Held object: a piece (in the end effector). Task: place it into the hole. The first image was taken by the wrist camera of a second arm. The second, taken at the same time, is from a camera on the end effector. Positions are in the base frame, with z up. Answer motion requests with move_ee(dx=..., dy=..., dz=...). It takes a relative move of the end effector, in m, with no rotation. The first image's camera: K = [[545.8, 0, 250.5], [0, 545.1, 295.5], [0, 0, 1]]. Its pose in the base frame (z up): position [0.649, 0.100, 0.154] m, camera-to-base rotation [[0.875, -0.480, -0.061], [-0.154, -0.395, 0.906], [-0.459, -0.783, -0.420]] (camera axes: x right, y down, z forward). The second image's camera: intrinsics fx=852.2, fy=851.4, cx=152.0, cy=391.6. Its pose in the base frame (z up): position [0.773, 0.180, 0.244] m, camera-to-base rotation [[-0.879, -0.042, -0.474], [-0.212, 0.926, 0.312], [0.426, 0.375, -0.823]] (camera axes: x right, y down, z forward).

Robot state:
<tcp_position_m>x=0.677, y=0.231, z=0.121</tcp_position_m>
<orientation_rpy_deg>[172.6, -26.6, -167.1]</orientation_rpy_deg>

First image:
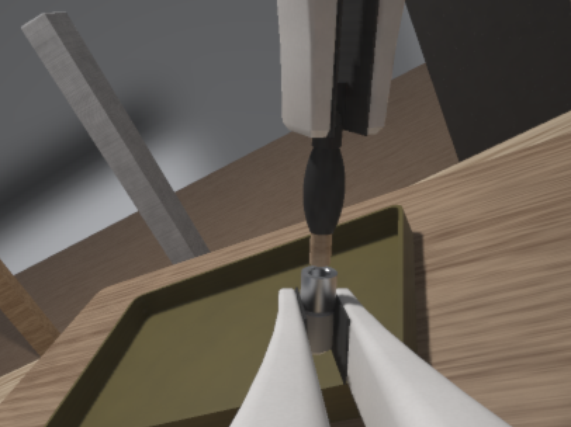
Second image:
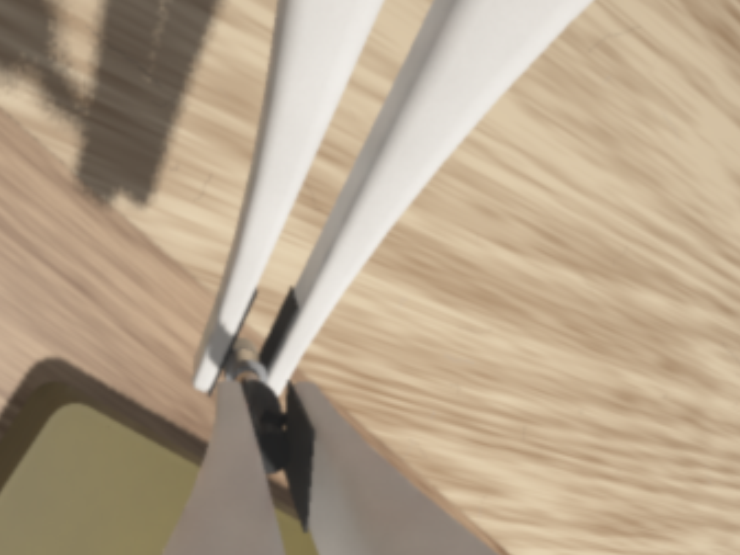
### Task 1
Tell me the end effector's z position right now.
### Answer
0.121
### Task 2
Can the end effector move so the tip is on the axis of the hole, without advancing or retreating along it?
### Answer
move_ee(dx=0.000, dy=0.000, dz=0.000)
